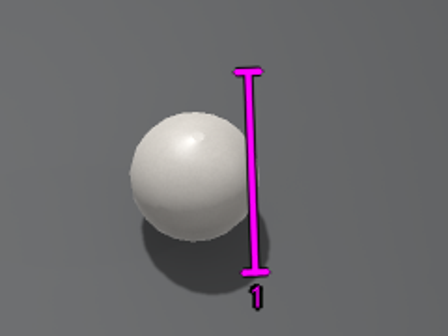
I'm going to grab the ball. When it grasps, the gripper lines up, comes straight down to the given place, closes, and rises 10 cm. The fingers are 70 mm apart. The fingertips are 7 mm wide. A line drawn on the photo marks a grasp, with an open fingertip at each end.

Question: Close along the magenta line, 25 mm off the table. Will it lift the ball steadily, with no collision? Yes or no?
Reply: No
